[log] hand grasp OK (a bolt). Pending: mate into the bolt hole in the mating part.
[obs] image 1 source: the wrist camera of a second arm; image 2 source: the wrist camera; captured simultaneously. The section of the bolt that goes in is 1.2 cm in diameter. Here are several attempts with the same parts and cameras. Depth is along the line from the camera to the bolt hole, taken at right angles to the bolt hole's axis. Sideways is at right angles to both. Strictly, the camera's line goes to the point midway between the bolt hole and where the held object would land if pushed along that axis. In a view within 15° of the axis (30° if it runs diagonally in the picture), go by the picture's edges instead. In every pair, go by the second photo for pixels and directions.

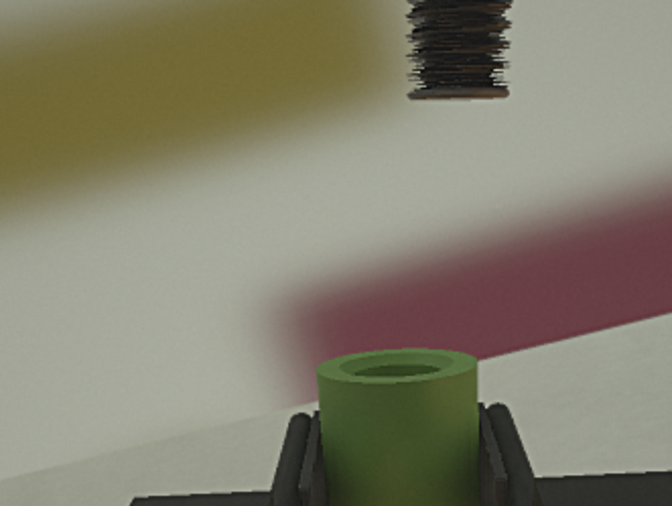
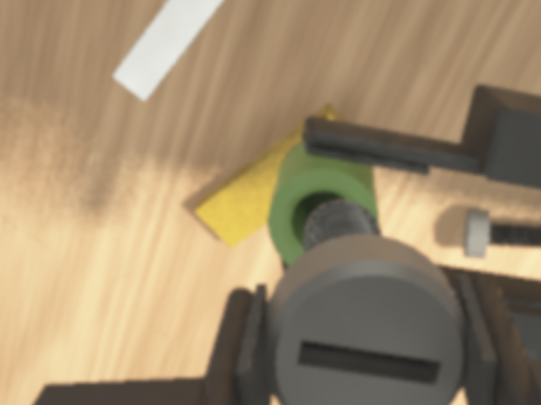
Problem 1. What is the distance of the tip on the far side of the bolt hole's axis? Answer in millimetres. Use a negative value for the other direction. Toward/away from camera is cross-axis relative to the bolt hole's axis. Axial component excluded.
-8
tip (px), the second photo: (341, 237)
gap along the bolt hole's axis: 30 mm

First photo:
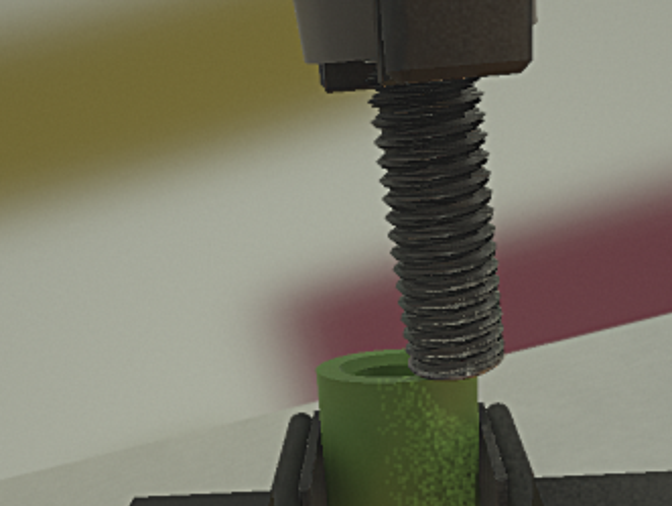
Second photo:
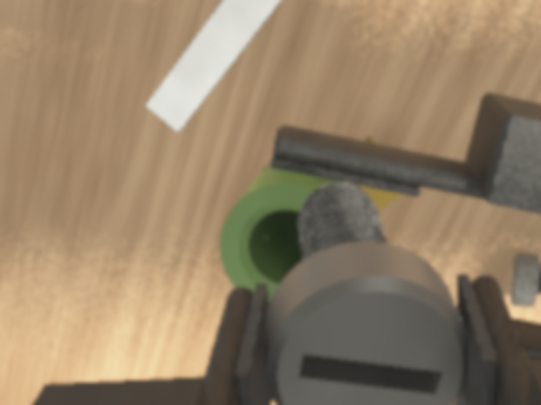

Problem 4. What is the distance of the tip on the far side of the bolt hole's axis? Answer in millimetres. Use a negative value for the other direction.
-8
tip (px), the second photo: (337, 218)
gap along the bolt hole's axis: 1 mm

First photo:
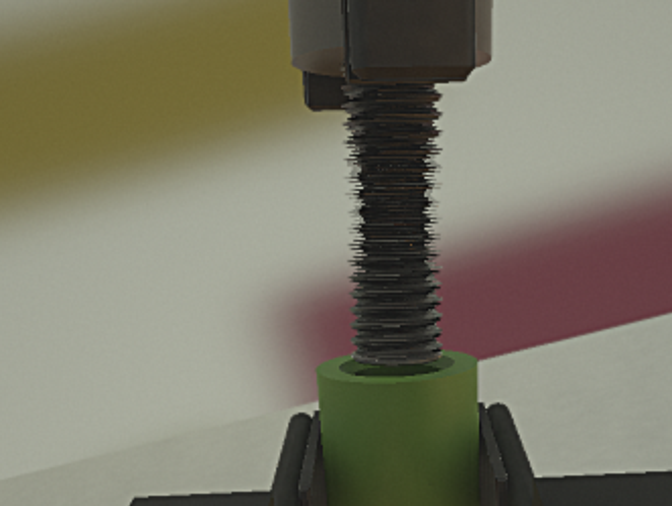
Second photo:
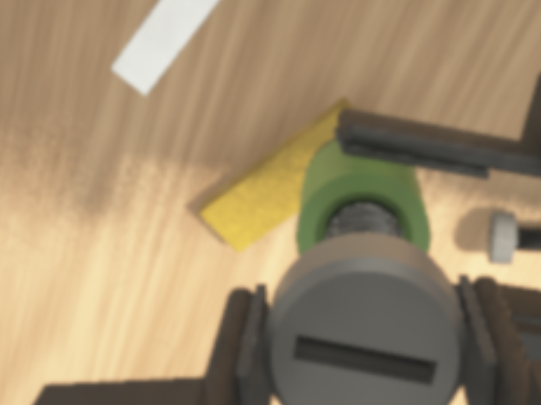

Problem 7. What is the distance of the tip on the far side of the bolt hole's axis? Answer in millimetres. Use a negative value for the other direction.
0
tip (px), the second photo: (363, 240)
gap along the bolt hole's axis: 1 mm

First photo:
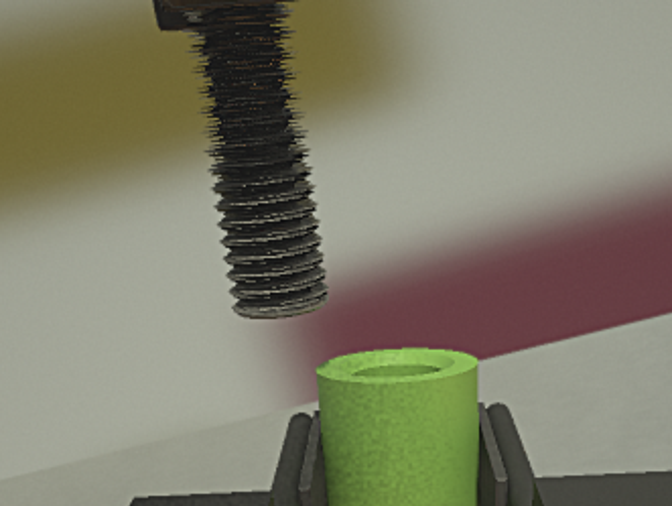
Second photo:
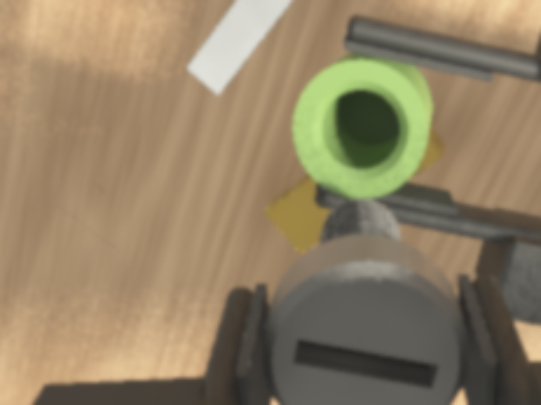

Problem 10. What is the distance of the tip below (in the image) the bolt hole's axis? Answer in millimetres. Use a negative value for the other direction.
14
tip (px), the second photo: (359, 234)
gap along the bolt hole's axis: 8 mm

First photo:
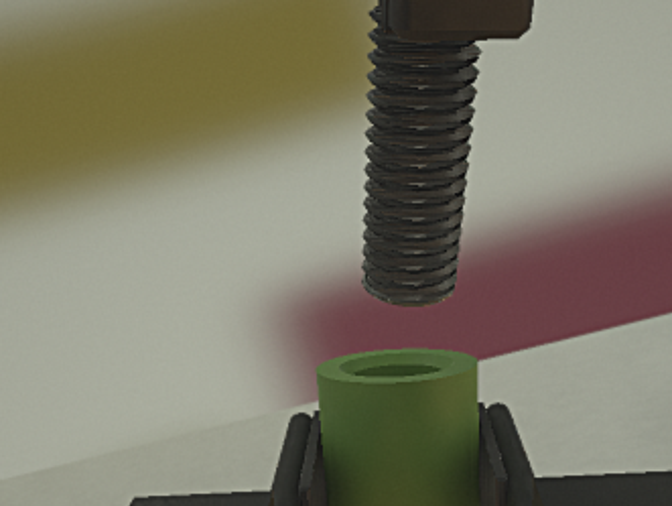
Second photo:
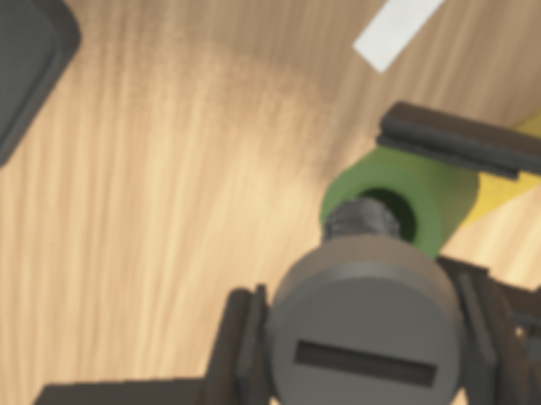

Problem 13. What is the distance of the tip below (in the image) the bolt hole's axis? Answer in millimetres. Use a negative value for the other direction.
-2
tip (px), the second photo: (359, 234)
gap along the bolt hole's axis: 10 mm

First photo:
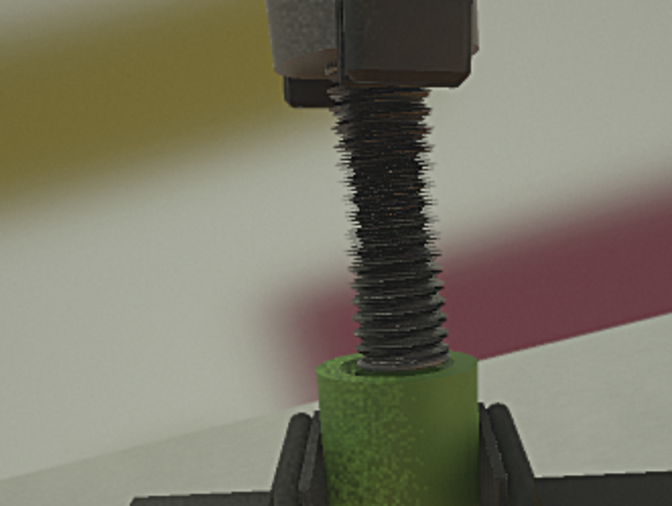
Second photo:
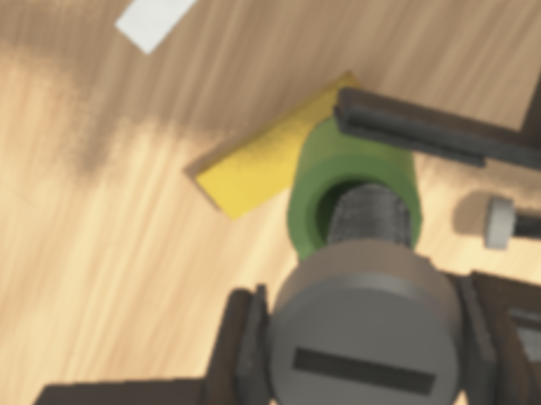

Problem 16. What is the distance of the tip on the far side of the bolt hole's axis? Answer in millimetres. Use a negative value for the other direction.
0
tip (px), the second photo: (371, 221)
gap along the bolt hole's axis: 1 mm
